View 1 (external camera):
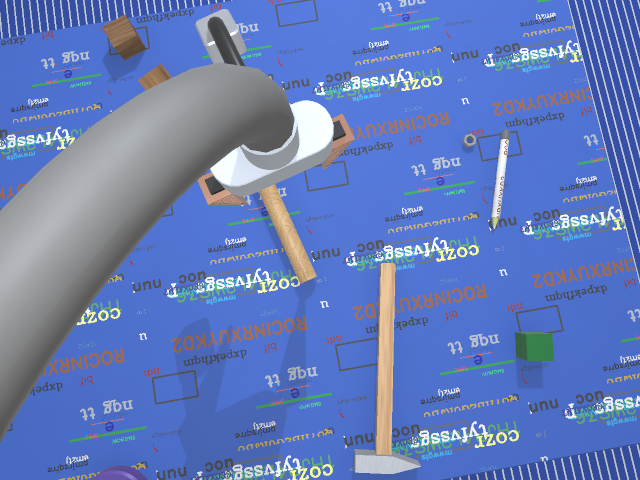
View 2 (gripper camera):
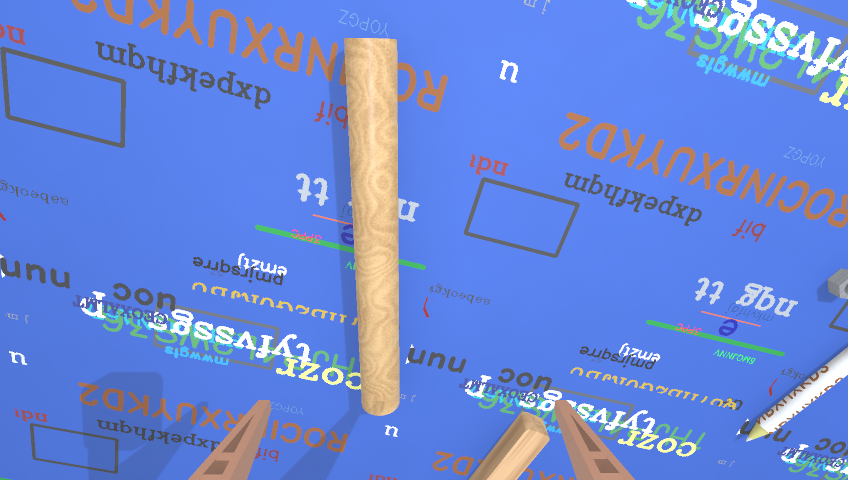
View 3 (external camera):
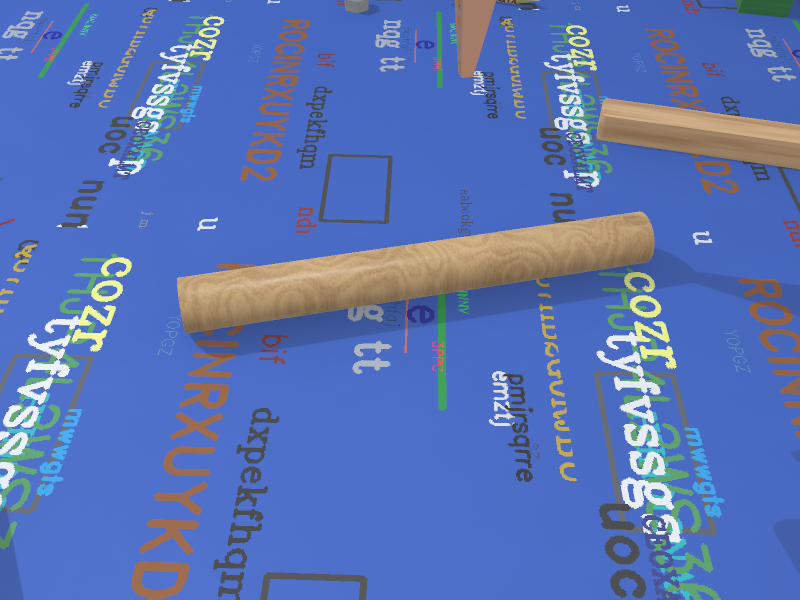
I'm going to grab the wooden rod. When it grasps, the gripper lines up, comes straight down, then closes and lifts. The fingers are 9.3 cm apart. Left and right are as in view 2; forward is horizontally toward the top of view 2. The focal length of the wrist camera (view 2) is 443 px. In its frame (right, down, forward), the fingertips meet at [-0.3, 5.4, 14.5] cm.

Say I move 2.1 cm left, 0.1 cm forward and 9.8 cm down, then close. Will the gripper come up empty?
Yes.

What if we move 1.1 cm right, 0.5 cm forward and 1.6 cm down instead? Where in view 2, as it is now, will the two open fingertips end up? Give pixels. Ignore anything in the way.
[314, 361] and [574, 361]

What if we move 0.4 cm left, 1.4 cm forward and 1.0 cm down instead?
[263, 351] and [539, 351]

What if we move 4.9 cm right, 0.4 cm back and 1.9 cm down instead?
[421, 374] and [670, 375]
